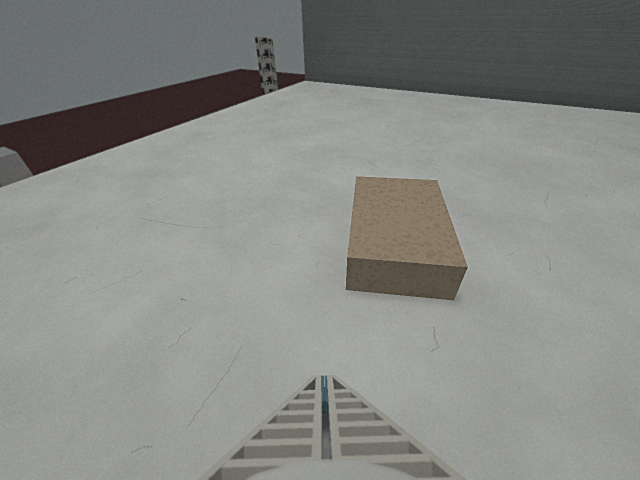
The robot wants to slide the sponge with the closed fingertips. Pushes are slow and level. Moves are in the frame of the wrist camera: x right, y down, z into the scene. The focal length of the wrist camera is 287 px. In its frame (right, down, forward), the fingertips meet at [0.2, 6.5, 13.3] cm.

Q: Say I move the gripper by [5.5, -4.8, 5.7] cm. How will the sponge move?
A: It slides, and turns counterclockwise by about 10° (seen from above).

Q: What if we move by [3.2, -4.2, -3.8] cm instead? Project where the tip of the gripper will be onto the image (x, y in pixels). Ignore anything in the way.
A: [420, 311]
